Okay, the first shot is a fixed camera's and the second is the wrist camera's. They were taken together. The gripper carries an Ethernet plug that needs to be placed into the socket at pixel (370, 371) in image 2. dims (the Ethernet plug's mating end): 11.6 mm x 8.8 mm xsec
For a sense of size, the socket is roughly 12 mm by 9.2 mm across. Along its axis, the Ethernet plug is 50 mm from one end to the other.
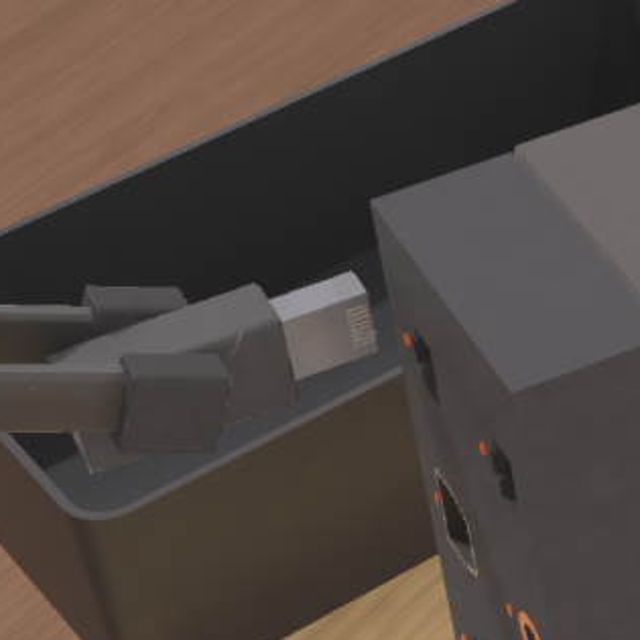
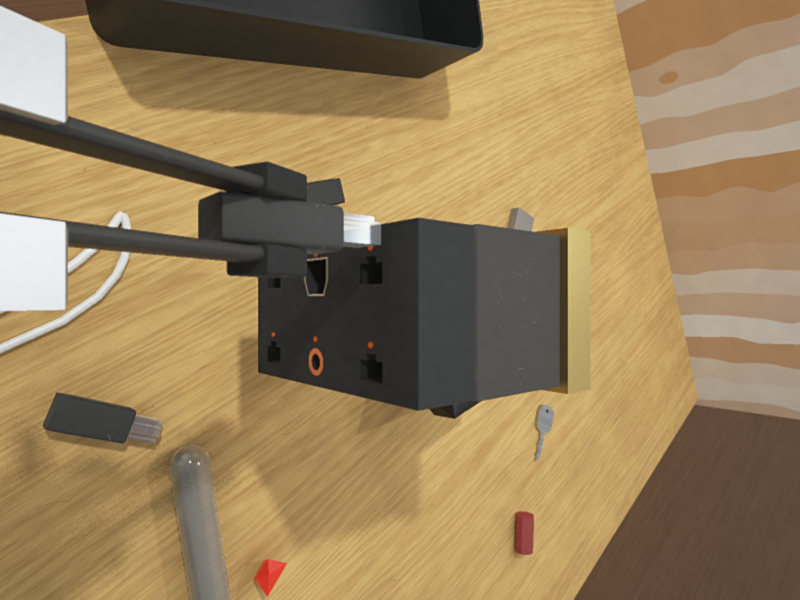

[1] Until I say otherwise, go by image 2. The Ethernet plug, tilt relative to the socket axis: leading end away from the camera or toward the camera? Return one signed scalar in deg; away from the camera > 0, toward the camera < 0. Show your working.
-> Leading end at (369, 235)
30 mm back along its center line: (281, 226)
If it were straight, that would be at (281, 226)
The difference has a component of 0.0 px toward the camera
At about 1.8 px/mm, that's 0.0 / 1.8 = 0.0 mm
Its rear end leans asin(0.0 / 30) = 0° that way
=> 0
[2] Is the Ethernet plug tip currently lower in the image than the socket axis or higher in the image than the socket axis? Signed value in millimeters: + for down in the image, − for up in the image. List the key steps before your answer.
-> Leading end at (369, 235), socket at (370, 371)
Gap along the axis ≈ 5.0 mm
Pushed straight in, it lands at (382, 236)
Its miss has a component of 134.3 px up in the image
Scale that way ≈ 3.13 px/mm
Offset = 134.3 / 3.13 = 42.9 mm
=> -42.9
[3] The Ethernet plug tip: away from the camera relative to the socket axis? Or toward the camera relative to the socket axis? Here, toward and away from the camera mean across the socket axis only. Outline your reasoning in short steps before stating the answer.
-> Image 2: leading end at (369, 235), socket at (370, 371)
Image 1: leading end at (366, 310), socket at (506, 479)
Let g be the gap along the axis, d the offset away from image 2's camera, and s the offset downward in image 2
s ≈ -43.0 mm
In image 2 it looks -3.9 mm out along the axis: 0.8 g + 0.59 d + 0.09 s = -3.9
In image 1 it looks -33.0 mm across the axis (down is positive): 0.76 d + 0.65 s = -33.0
Solving: g = 4.9 mm, d = -6.6 mm
=> Toward
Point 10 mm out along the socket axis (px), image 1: (444, 502)
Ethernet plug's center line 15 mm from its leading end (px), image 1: (278, 341)
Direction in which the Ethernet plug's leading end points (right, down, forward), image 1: [0.91, -0.35, 0.23]
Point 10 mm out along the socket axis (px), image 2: (345, 374)
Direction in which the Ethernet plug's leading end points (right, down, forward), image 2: [0.76, 0.00, 0.65]
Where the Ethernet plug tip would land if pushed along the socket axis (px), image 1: (395, 300)
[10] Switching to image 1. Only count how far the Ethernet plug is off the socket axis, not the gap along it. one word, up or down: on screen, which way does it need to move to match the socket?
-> down
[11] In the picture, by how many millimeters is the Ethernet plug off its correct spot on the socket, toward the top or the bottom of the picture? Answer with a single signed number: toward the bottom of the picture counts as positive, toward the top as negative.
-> -31.7 mm
